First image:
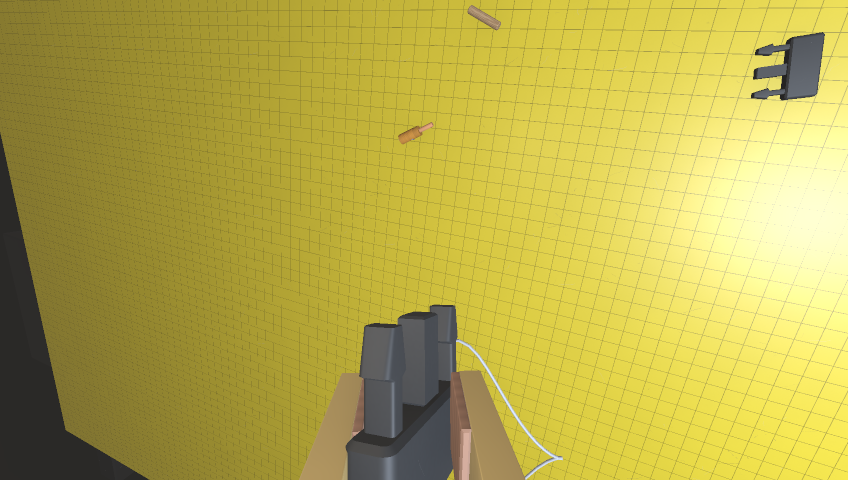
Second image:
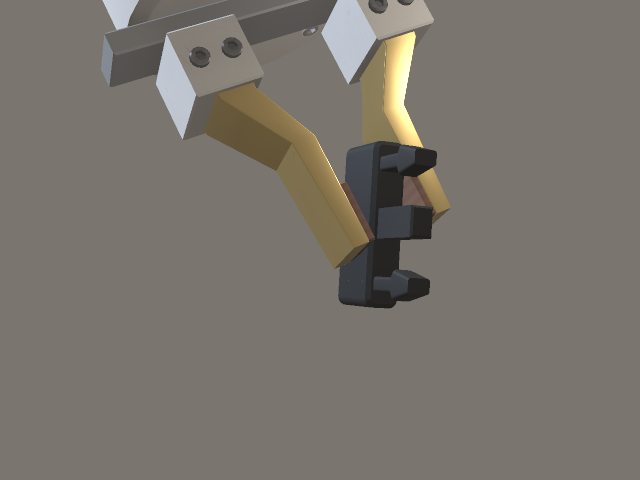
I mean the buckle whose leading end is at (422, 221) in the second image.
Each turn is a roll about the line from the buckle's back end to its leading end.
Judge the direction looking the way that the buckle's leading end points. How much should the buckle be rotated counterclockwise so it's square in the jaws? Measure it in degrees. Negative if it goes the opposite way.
-24
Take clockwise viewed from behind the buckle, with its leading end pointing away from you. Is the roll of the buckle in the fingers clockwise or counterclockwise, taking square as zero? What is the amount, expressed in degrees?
counterclockwise, 24 deg
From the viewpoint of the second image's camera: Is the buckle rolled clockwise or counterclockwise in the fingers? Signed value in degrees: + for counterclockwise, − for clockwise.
-24
